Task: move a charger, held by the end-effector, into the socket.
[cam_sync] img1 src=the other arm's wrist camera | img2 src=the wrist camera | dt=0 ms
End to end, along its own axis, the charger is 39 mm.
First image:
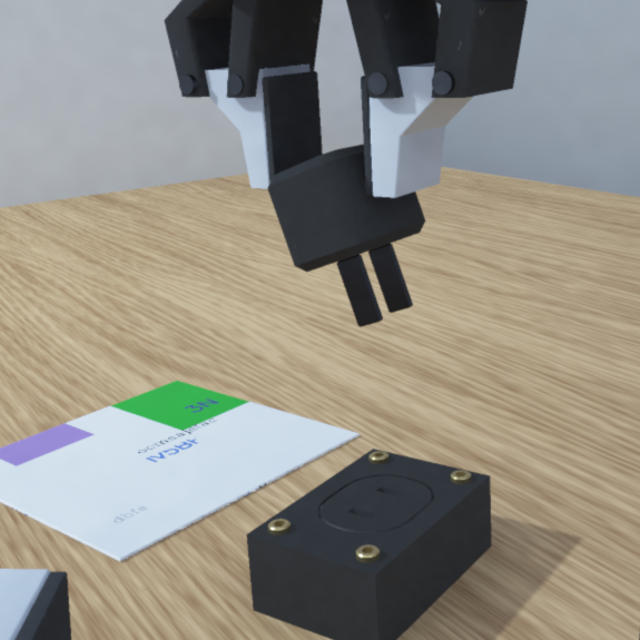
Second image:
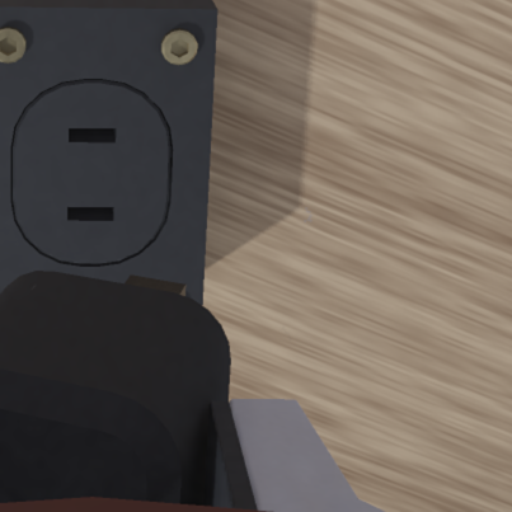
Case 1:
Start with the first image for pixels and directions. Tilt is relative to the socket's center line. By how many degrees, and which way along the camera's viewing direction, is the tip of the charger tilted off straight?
12.6° toward the camera

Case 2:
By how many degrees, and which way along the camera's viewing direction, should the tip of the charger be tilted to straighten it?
12.6° away from the camera

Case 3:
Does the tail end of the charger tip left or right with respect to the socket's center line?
left

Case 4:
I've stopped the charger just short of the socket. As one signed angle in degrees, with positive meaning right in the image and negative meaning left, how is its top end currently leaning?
-16.3°

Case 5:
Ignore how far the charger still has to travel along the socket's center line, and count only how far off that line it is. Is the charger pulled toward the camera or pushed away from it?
pulled

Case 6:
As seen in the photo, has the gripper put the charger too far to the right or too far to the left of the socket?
It has put it too far to the right.
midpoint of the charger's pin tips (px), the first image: [386, 316]
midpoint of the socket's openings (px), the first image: [376, 502]
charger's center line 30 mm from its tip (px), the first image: [343, 193]
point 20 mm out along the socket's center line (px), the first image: [372, 426]
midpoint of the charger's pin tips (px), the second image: [156, 336]
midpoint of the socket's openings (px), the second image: [91, 175]
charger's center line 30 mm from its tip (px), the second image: [65, 491]
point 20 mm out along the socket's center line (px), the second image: [96, 229]
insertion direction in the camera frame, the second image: [-0.02, -0.27, 0.96]
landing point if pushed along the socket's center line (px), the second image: [128, 175]
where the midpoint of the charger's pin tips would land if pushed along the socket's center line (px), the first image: [395, 507]

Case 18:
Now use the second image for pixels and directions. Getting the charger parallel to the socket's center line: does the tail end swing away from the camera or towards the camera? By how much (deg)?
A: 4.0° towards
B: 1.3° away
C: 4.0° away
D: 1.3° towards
C

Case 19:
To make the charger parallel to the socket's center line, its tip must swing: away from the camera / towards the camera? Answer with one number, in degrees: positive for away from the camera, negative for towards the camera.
-4.0

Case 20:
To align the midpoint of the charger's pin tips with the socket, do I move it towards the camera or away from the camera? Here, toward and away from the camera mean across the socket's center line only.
towards
